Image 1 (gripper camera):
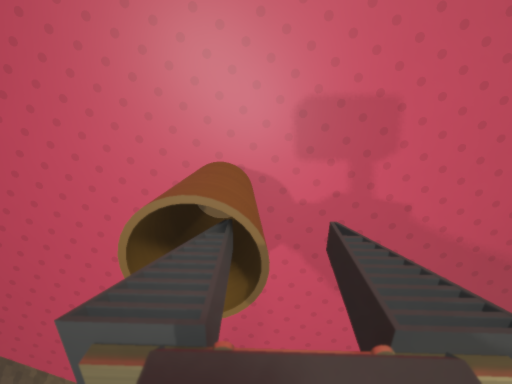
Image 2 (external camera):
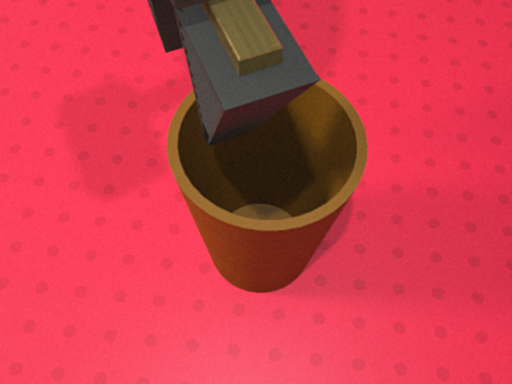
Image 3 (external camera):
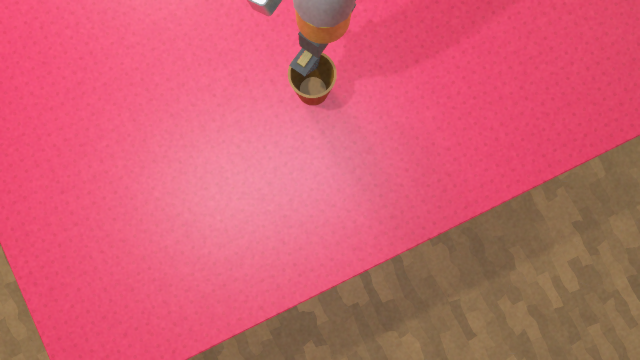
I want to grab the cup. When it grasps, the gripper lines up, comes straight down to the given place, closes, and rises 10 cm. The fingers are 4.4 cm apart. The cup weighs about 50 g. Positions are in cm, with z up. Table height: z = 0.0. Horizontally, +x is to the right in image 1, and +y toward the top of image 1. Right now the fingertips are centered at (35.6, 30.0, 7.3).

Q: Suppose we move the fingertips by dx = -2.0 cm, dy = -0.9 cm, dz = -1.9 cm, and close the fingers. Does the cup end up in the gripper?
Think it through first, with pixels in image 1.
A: Open fingertips: (199, 228) and (280, 230)
Their height above the table: 5.5 cm
Way in: clear.
The fingers overlap it by 3.1 cm from their tips.
Width at the pads: 0.6 cm
Once gripped, the pads press on it about 10° from head-on.
Weight: about 50 g
Center of mass: (211, 217), 2.9 cm horizontally from the middle of where it's gripped
The pads can hold that.
Answer: Yes.
